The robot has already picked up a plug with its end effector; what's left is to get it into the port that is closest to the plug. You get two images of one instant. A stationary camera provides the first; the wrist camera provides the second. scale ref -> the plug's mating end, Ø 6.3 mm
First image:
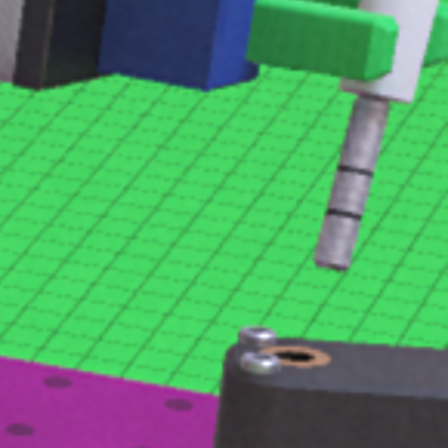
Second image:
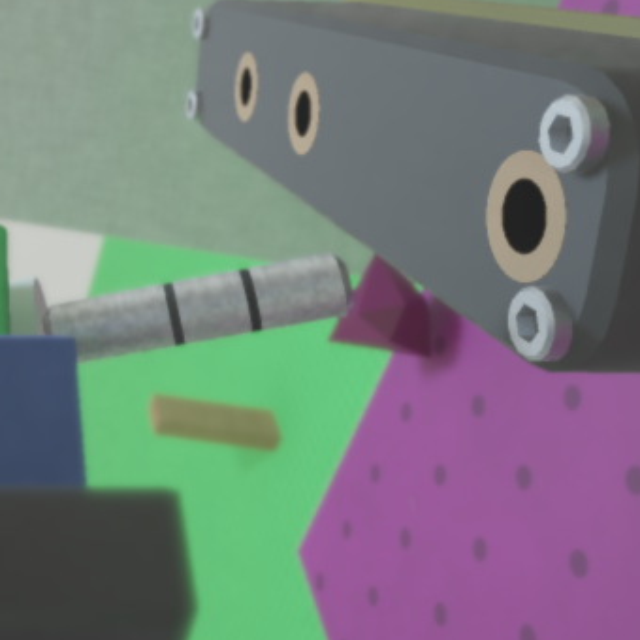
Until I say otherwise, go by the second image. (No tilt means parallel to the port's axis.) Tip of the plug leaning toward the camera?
Yes
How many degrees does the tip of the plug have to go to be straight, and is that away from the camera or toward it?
12°, away from the camera
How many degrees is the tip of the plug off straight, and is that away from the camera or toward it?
12°, toward the camera
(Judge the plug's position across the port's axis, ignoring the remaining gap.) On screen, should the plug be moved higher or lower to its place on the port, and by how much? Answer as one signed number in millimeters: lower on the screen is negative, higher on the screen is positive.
+6.6 mm
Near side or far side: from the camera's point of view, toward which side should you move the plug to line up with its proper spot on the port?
Near side
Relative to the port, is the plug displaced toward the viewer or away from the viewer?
Away from the viewer
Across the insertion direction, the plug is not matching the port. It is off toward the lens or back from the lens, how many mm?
Back from the lens, 6.8 mm.
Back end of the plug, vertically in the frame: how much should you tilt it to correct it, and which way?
12°, up
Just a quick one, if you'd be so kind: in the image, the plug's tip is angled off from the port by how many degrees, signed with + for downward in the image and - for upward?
-12°
